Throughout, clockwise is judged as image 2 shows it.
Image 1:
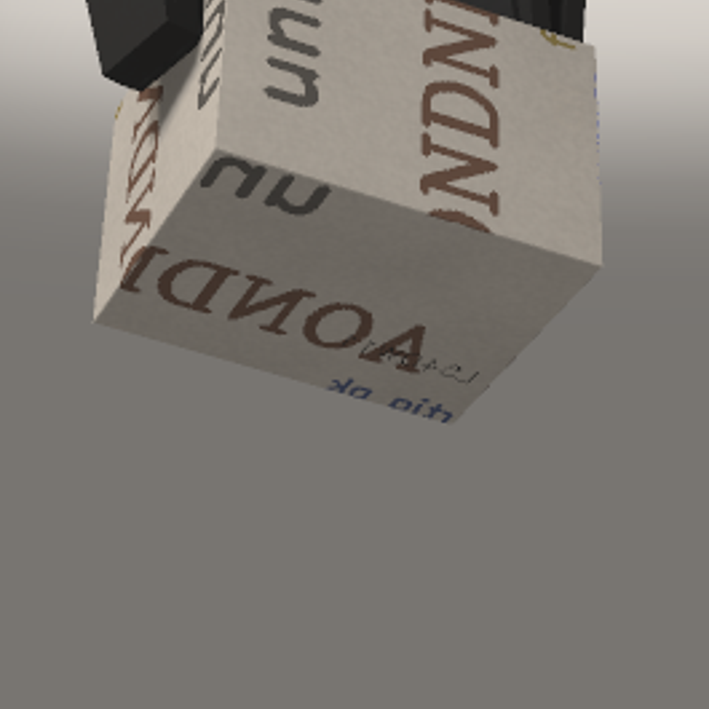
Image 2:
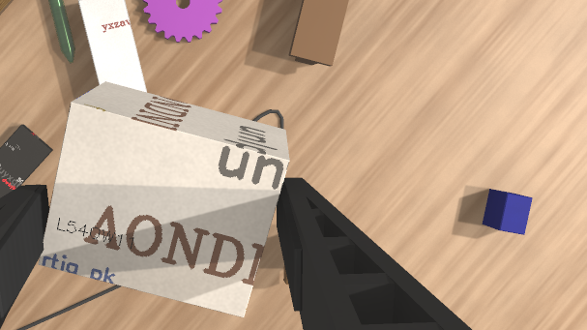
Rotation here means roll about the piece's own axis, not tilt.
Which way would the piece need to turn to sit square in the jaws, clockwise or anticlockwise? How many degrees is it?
anticlockwise, 16°
